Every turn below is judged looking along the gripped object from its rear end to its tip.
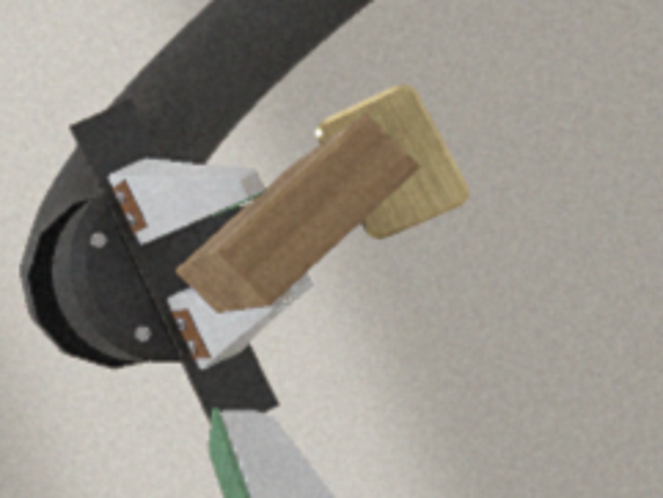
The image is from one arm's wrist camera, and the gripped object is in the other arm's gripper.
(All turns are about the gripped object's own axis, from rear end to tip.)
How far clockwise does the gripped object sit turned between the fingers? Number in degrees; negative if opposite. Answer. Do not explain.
+18
